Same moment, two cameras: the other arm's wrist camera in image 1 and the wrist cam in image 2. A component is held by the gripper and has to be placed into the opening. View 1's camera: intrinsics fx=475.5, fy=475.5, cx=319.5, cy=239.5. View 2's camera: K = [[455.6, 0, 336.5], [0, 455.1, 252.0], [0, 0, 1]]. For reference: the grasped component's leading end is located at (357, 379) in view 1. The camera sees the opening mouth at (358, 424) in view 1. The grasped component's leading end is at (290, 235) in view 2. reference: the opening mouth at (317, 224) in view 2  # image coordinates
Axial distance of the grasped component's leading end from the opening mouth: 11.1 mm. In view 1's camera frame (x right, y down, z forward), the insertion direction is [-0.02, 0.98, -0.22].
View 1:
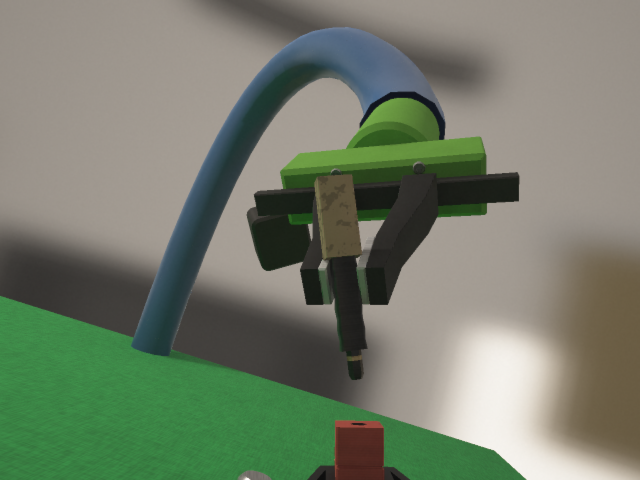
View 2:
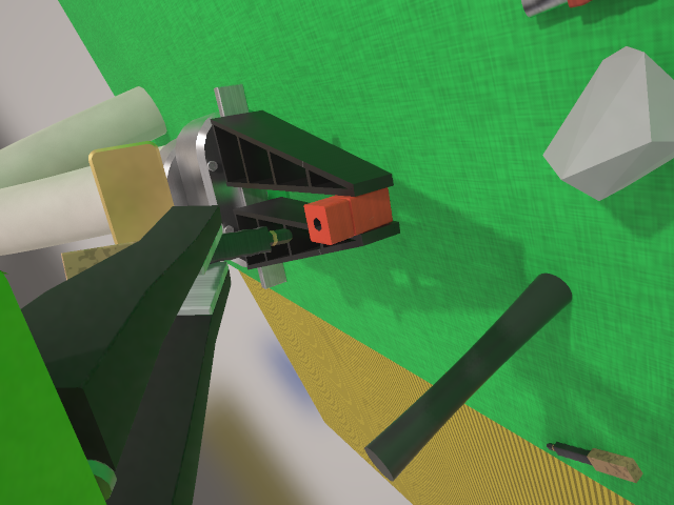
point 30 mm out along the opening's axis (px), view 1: (358, 307)
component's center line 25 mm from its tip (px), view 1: (345, 286)
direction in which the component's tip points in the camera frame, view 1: [0.11, 0.98, -0.17]
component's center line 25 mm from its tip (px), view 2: (204, 250)
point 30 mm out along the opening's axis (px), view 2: (226, 255)
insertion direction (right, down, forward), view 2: [0.78, -0.31, 0.54]
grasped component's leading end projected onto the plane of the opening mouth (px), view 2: (321, 224)
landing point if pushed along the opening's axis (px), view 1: (357, 422)
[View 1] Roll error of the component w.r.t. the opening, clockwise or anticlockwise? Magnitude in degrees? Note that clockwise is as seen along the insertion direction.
Can't tell exactly from this view: probably between 14.0° clockwise and 16.0° anticlockwise. A closer look or another angle would help.
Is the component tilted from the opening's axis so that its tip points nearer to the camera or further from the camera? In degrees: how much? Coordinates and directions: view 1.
3.3° further
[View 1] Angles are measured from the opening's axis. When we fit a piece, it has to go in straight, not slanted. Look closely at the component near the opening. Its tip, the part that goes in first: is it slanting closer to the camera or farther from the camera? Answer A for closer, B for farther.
B
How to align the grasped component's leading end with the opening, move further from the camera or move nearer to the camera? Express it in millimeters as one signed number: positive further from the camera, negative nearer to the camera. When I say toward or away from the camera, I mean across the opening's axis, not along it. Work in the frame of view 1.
-1.9
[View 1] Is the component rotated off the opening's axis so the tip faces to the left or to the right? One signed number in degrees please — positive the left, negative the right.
-7.1
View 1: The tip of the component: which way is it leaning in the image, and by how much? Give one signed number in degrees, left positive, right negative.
-7.1°
